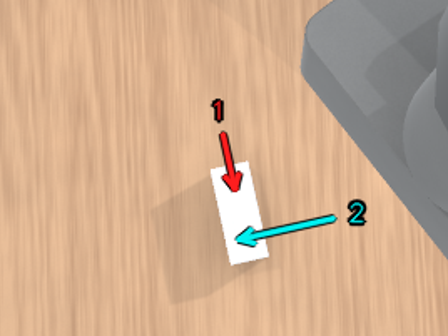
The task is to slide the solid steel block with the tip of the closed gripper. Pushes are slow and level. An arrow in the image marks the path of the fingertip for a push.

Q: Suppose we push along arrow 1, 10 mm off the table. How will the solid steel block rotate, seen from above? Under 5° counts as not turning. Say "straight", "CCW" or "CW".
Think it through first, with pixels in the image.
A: The push goes from [223, 134] to [234, 188].
In the image, it goes mostly down.
The center of mass is at [240, 213].
The push's line passes through the center of mass.
Pushing down, through the center of mass, slides it with almost no turn.
Answer: straight
